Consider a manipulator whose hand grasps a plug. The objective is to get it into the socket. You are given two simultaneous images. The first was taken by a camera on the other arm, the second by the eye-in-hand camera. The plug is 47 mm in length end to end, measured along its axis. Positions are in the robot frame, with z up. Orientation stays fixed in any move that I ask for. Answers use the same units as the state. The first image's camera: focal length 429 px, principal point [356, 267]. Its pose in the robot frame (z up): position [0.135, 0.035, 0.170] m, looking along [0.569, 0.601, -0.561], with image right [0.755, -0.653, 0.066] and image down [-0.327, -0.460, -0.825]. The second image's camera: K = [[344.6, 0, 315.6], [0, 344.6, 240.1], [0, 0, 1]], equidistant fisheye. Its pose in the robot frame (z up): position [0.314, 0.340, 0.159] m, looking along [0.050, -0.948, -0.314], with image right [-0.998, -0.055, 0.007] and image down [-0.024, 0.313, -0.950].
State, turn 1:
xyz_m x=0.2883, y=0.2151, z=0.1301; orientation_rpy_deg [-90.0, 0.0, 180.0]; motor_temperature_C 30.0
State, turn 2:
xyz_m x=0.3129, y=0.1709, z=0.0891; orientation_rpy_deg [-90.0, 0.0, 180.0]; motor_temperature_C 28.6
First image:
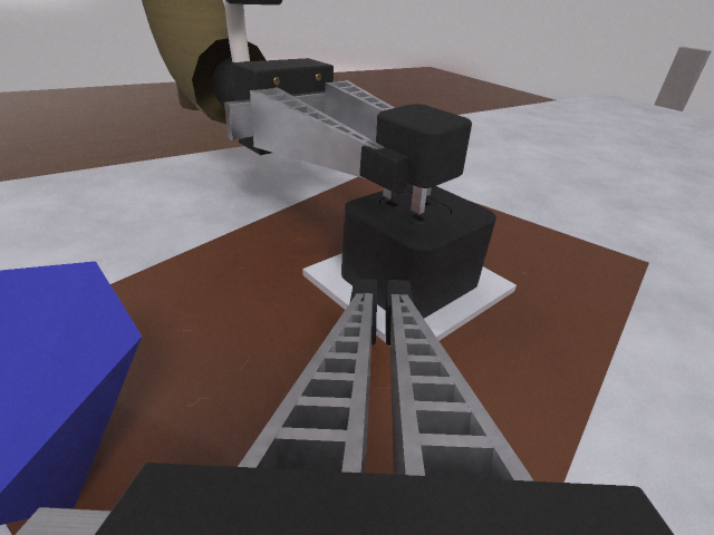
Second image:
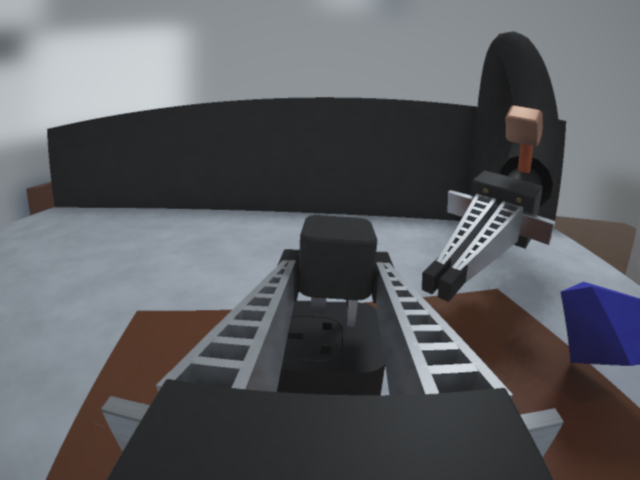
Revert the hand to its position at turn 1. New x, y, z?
x=0.2883, y=0.2151, z=0.1301
